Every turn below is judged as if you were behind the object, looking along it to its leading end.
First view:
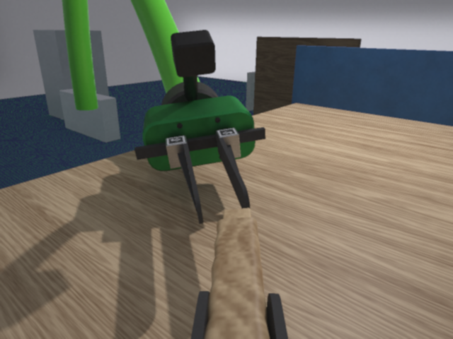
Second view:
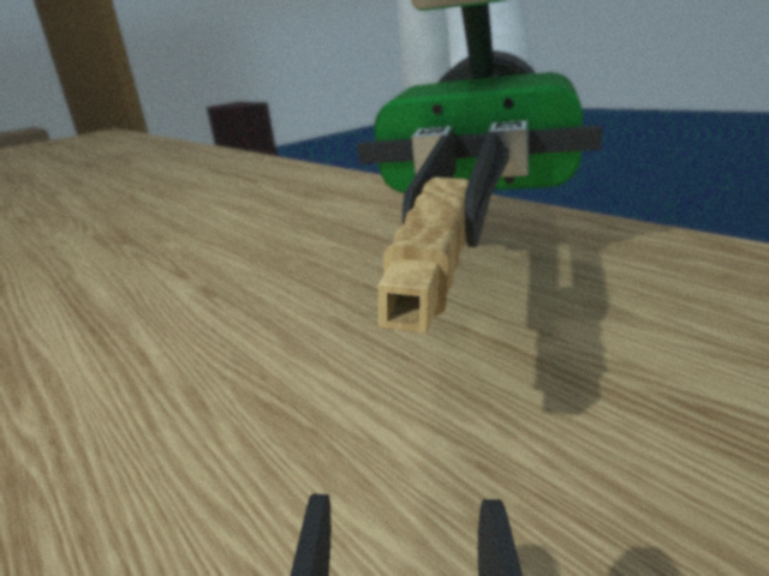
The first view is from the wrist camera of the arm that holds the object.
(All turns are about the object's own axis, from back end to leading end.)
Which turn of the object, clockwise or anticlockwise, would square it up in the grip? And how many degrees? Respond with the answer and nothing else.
Clockwise, 7 degrees
